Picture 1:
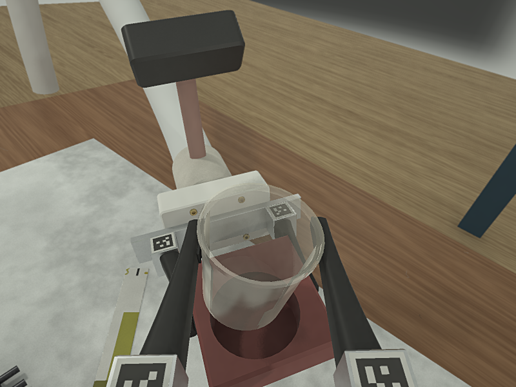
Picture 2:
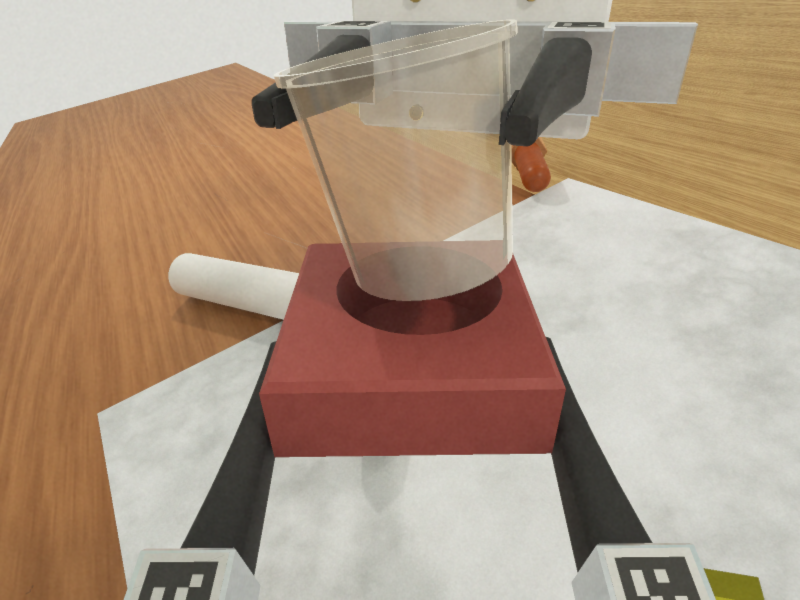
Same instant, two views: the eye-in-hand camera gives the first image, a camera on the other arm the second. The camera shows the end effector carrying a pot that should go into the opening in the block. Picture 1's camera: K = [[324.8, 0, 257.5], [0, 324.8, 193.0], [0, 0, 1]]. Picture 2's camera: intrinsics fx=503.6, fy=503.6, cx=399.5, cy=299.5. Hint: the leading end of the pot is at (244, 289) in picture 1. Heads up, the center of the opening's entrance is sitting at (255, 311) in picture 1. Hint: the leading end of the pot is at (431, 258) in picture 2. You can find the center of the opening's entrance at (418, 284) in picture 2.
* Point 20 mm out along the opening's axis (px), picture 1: (254, 290)
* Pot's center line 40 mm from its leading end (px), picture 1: (259, 237)
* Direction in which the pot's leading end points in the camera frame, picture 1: [-0.18, 0.70, 0.69]
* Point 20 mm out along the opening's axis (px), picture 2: (418, 214)
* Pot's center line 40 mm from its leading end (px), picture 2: (398, 81)
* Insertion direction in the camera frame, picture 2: [0.02, 0.83, 0.55]
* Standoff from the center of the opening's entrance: 11.3 mm
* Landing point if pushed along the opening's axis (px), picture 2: (431, 298)
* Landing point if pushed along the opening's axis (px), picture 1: (244, 301)
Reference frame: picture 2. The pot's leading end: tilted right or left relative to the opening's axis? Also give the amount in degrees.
Right, 10 deg
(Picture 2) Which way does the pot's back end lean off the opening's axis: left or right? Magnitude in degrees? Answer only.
Left, 10 deg
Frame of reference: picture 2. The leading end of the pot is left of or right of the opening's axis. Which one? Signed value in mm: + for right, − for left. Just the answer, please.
3.3
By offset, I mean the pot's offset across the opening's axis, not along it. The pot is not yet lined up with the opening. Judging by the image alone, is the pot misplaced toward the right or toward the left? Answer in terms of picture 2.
Toward the right
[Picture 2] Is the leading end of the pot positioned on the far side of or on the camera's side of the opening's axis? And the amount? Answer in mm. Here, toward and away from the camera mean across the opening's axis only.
Camera's side, 6.4 mm
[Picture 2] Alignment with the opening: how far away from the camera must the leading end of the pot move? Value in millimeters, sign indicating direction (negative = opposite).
6.4
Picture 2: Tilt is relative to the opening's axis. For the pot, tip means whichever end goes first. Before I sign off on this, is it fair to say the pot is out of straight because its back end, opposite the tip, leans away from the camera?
Yes
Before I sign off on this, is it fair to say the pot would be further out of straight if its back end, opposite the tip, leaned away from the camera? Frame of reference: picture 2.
Yes
